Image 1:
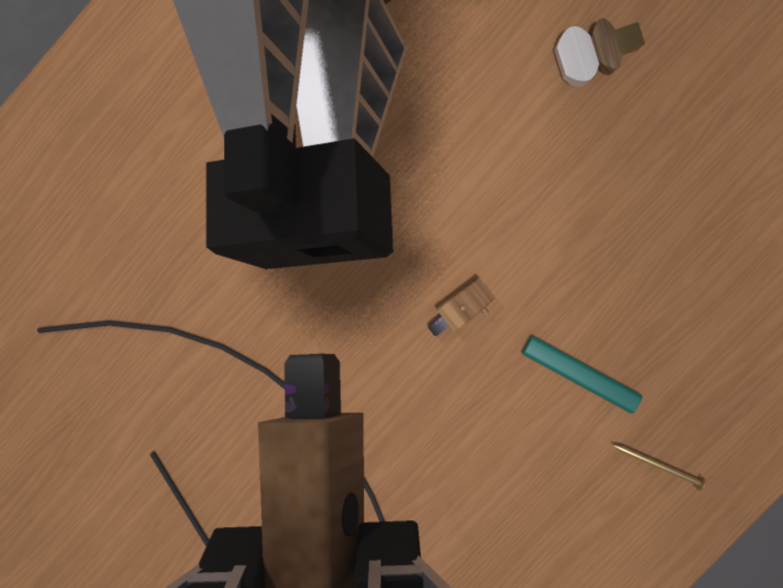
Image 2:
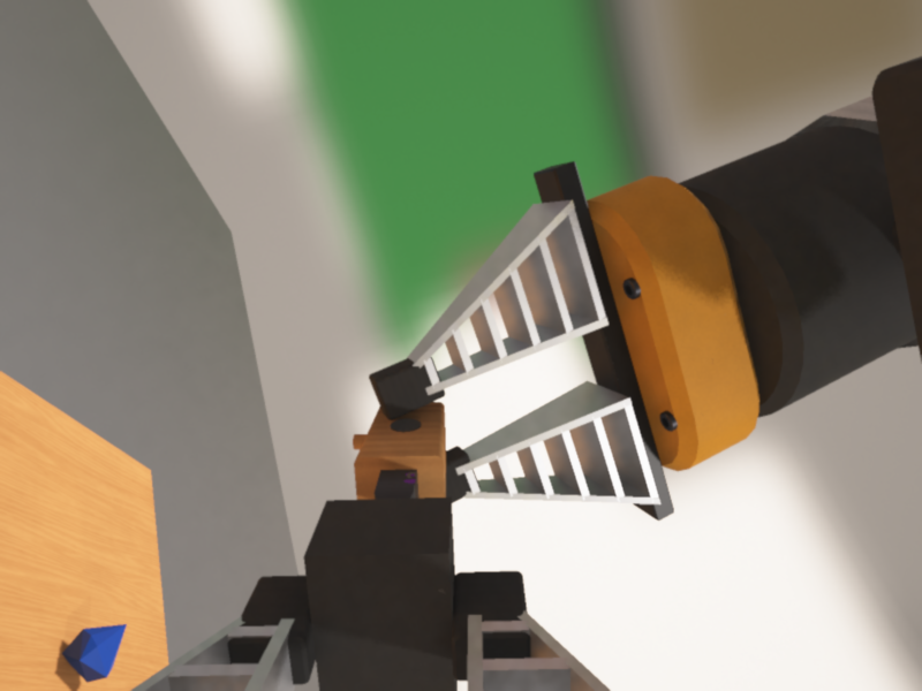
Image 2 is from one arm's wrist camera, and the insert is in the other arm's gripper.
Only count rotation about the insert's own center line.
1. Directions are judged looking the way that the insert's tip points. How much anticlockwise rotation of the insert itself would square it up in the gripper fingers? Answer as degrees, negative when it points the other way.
-17

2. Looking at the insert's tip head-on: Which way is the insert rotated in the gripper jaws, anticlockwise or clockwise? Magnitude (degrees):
Clockwise, 17 degrees

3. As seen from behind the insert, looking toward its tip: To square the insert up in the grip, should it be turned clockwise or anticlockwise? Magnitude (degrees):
Clockwise, 17 degrees

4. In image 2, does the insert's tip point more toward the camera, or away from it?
Toward

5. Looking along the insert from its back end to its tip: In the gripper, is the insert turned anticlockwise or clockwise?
Anticlockwise
